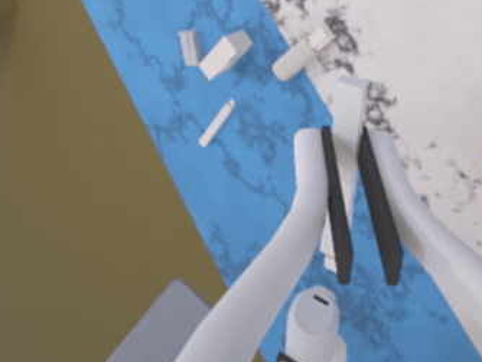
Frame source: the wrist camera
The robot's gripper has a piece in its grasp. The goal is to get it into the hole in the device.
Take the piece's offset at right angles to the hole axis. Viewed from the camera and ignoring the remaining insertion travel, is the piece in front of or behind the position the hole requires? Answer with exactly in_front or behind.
in_front
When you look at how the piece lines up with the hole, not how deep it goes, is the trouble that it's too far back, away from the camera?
No
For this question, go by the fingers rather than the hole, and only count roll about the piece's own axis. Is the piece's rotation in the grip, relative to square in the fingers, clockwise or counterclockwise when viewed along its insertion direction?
Clockwise
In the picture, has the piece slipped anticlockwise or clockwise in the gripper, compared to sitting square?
clockwise
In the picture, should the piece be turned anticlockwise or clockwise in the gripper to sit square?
anticlockwise
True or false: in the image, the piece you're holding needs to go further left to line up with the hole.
True
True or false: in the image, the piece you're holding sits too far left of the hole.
False
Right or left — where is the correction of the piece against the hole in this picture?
Left
